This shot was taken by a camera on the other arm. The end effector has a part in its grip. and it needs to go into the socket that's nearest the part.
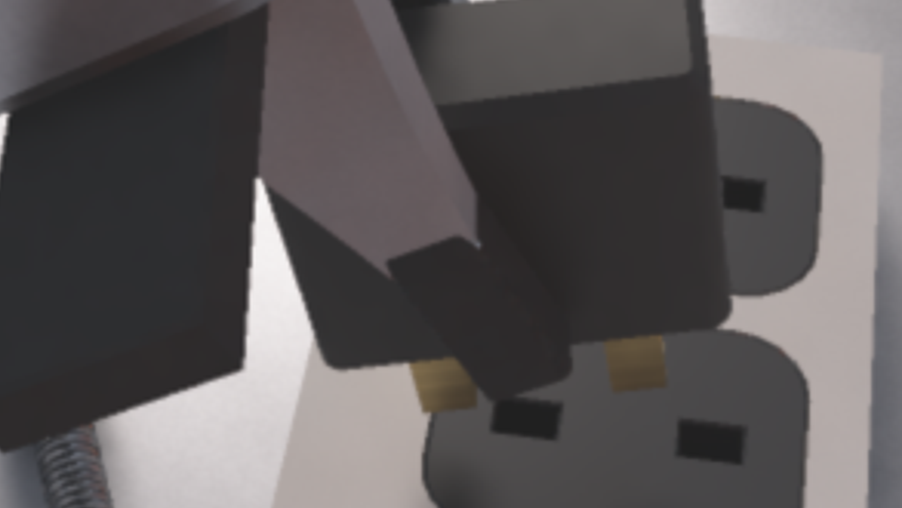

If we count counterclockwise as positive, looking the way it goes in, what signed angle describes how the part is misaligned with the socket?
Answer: 9°

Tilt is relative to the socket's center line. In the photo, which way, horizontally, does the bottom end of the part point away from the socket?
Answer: Right

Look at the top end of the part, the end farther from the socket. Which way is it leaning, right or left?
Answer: Left

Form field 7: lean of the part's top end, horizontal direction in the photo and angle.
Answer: Left, 11°

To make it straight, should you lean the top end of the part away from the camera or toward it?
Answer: away

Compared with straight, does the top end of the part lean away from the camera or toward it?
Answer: toward

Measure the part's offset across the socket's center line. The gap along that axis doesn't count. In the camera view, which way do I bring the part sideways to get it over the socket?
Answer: To the right
